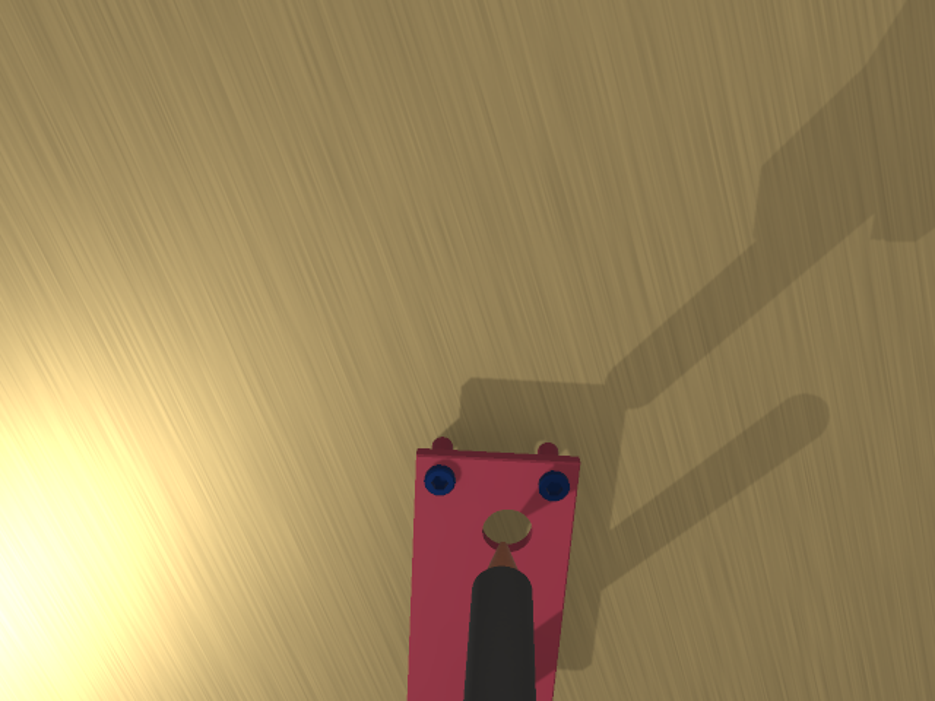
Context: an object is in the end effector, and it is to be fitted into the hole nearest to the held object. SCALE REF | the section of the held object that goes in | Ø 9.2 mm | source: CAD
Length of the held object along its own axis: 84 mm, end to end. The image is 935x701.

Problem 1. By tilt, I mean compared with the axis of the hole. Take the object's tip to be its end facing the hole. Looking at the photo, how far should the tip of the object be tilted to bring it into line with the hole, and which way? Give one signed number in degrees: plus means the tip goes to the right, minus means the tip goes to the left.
-3°
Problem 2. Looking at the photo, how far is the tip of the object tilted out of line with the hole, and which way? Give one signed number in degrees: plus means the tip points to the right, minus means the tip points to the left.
3°
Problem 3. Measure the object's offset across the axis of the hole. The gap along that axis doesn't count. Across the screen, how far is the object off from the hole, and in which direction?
1.2 mm to the left
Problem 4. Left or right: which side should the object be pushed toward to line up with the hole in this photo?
right
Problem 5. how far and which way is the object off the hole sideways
1.2 mm left
